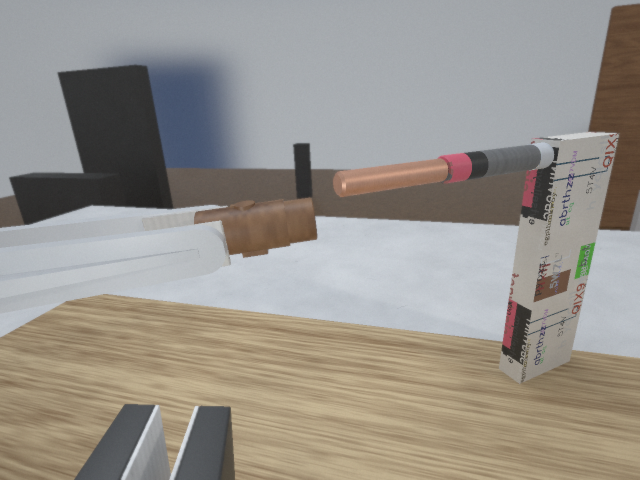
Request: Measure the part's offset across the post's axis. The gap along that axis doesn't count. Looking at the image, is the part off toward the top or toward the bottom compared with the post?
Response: It's off toward the bottom of the image.
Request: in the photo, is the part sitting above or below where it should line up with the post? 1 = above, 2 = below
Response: 2
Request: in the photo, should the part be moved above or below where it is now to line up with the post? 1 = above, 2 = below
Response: 1
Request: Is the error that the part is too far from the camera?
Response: Yes
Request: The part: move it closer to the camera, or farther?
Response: Closer
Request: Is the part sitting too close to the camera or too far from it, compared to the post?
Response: Too far
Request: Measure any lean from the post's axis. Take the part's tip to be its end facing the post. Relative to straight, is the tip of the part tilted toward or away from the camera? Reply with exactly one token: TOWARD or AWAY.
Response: TOWARD
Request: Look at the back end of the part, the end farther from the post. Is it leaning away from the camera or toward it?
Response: Away
